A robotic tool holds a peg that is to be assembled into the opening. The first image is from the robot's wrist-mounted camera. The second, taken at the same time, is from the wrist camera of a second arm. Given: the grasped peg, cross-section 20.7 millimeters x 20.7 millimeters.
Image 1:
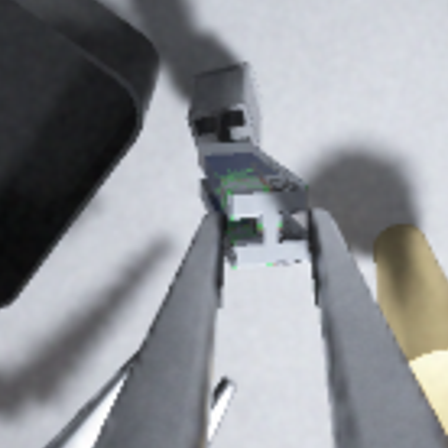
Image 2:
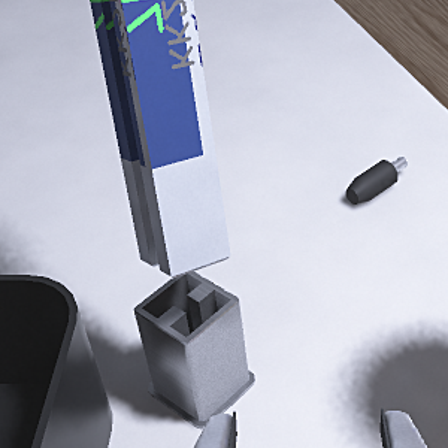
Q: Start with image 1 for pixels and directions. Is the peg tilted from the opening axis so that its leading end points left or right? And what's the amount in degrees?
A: left, 7.1°

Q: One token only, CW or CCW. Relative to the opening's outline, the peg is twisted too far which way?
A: CW

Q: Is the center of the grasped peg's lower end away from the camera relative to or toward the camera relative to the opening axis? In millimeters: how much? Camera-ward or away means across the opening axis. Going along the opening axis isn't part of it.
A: away, 3.7 mm

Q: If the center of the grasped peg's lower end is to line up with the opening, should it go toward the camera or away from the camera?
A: toward

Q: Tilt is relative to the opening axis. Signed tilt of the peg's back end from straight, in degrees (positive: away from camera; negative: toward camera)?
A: -20.3°

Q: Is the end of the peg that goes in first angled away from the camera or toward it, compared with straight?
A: away
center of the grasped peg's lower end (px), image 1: [224, 168]
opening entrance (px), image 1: [224, 136]
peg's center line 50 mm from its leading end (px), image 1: [241, 190]
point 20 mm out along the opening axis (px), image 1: [222, 158]
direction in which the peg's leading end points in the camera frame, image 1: [-0.14, -0.07, 0.99]
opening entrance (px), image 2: [186, 303]
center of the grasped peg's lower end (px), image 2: [185, 261]
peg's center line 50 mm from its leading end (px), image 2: [158, 100]
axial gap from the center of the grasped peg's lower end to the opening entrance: 21.6 mm
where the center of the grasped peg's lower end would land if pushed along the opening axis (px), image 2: [194, 309]
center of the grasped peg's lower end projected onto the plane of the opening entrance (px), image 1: [226, 144]

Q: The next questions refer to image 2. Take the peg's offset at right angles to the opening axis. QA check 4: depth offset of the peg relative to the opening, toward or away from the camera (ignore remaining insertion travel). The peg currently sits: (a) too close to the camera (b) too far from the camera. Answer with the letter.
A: a

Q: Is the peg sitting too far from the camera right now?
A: No
